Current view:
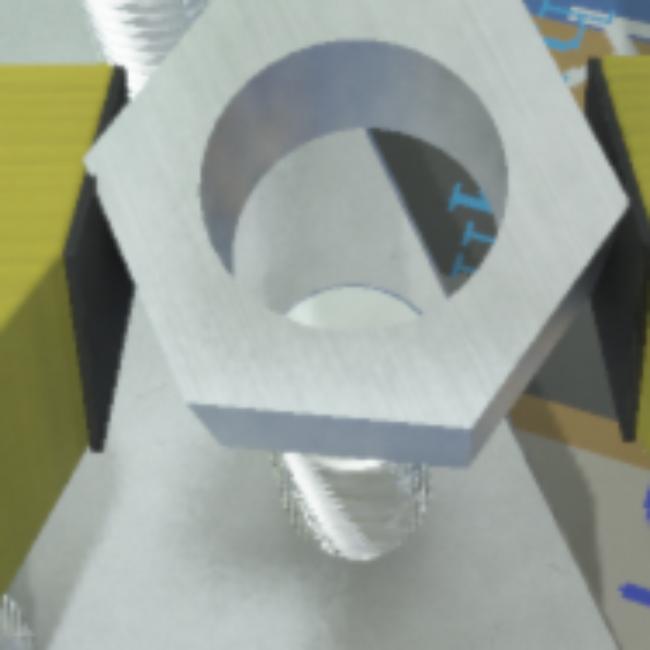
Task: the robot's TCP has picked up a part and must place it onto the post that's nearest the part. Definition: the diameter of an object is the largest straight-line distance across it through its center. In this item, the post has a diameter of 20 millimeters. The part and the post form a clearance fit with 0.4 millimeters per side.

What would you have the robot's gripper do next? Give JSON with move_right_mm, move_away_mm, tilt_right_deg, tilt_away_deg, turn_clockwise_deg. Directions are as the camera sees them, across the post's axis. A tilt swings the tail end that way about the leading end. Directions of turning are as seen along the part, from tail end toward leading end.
{"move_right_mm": -1.5, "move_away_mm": 1.0, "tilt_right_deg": 3, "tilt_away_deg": 4, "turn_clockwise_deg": 0}

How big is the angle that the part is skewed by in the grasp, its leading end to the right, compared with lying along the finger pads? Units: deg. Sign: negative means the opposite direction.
3
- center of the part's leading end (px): (366, 253)
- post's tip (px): (352, 372)
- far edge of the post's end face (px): (350, 287)
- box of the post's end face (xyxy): [261, 287, 442, 461]
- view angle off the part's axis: 17°
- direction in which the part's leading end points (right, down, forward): [0.04, 0.30, 0.95]
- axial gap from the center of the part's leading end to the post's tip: 37 mm
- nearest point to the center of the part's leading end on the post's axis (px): (346, 241)
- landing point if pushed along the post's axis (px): (367, 382)
